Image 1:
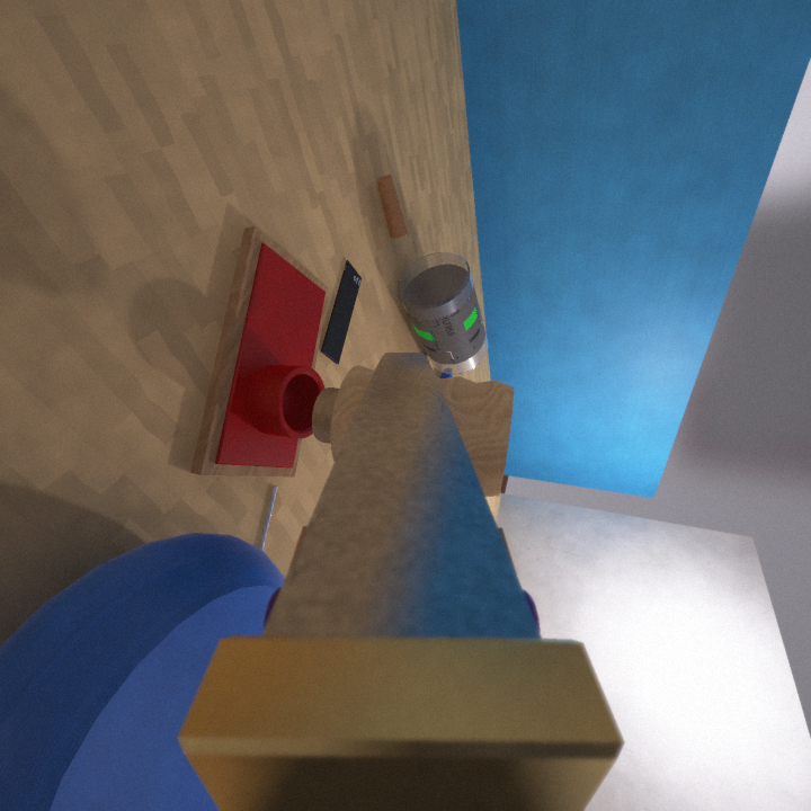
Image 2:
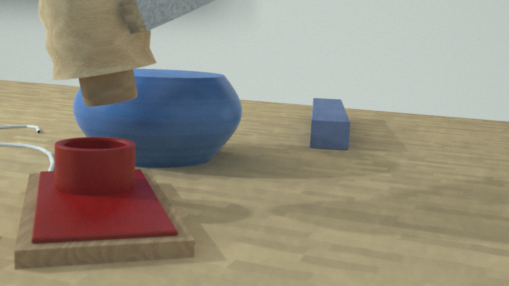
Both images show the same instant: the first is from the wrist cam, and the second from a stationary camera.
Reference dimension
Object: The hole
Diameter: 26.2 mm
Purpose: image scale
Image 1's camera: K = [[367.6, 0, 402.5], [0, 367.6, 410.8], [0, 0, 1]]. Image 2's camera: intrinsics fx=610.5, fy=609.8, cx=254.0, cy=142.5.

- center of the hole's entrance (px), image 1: (304, 402)
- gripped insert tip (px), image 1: (324, 414)
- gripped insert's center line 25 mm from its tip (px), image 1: (381, 422)
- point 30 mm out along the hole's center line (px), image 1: (361, 408)
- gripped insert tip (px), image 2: (111, 101)
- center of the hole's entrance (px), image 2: (95, 143)
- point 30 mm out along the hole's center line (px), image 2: (95, 72)
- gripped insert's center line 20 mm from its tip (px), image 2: (102, 54)
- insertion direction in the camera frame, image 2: [-0.04, 0.98, 0.17]
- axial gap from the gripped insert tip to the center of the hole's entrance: 17 mm
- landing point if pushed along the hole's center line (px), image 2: (111, 140)
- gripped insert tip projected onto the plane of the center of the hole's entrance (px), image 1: (292, 410)
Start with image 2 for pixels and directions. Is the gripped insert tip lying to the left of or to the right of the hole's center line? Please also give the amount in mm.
7 mm right
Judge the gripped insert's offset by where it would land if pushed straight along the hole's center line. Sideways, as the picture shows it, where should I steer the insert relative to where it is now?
Further left
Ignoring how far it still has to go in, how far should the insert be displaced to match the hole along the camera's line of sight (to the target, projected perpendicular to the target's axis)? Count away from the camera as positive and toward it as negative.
-5 mm
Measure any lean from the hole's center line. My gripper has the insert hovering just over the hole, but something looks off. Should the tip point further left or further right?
Further left.
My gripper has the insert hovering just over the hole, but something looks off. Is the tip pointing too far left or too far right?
Too far right.
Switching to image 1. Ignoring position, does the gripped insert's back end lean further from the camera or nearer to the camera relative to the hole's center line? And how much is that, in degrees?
11 degrees further
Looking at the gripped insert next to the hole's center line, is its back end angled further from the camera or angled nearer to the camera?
further
